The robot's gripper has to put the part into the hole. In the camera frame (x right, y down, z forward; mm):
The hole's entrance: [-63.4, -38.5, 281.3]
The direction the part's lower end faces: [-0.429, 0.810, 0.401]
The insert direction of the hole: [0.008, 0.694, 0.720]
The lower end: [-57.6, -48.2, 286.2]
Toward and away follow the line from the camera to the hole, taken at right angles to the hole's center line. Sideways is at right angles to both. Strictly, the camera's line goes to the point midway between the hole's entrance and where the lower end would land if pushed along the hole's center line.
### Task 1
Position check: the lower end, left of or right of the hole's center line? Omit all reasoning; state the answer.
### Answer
right

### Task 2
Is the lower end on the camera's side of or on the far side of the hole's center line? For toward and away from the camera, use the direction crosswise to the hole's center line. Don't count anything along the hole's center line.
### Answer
far side

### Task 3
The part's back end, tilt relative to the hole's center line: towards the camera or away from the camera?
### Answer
away

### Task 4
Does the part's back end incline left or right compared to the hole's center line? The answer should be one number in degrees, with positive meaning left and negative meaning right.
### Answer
-30
